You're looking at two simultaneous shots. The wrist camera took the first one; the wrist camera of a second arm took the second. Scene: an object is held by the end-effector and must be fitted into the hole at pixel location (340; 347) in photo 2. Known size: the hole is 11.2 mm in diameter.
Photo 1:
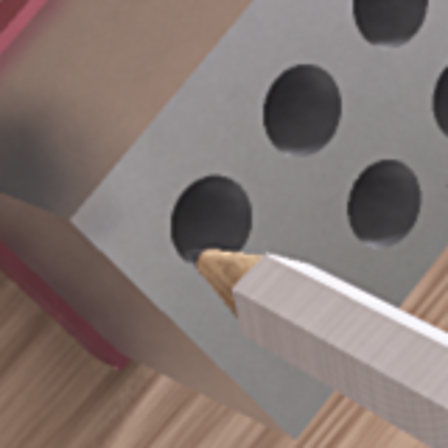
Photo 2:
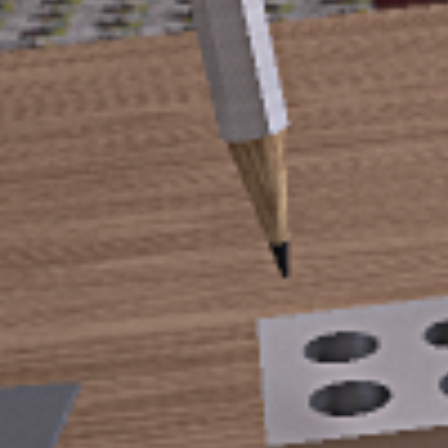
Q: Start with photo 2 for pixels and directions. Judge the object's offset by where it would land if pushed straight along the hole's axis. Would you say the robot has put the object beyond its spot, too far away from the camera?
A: Yes

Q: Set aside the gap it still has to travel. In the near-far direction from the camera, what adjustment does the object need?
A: Move it nearer the camera.

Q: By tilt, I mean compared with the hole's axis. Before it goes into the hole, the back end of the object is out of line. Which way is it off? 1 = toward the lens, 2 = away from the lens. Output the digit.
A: 2

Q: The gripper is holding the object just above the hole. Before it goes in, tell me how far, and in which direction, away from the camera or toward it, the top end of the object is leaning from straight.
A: 4 degrees, away from the camera

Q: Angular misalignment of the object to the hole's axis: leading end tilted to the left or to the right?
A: Right

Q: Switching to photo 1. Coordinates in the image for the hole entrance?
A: x=211, y=222

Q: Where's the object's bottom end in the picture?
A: x=189, y=252

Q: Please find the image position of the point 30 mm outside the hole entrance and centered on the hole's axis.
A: x=356, y=273

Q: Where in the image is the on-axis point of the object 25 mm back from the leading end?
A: x=288, y=306

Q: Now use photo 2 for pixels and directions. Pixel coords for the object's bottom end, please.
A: x=285, y=276

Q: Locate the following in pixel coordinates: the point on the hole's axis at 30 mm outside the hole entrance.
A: x=318, y=147

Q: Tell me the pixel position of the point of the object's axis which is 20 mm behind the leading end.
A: x=256, y=143

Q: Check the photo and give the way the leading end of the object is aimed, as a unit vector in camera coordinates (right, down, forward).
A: [0.20, 0.93, 0.31]

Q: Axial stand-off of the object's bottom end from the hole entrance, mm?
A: 10 mm

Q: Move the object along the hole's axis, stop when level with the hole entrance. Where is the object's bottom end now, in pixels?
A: x=293, y=338

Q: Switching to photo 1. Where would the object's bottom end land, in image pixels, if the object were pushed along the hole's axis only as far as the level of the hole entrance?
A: x=147, y=236

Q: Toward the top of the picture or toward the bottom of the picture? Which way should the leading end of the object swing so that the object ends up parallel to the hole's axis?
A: Down

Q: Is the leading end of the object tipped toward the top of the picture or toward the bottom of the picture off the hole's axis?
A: Up
